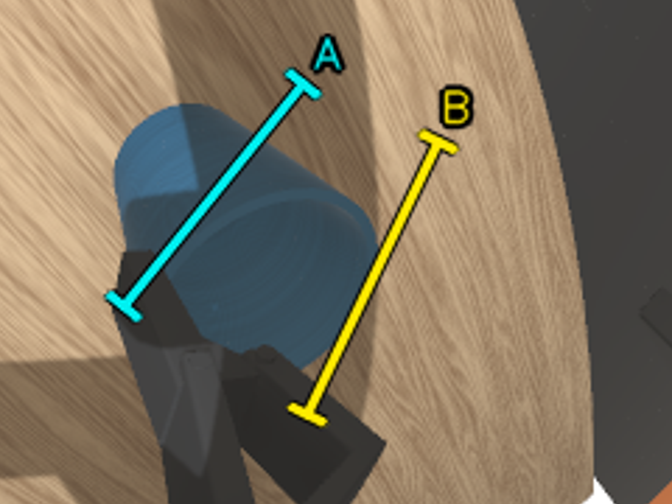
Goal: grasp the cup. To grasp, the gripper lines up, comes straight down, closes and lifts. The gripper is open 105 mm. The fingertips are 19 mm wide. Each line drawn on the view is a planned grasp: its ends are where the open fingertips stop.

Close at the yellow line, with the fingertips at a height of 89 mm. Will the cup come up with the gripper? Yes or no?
No
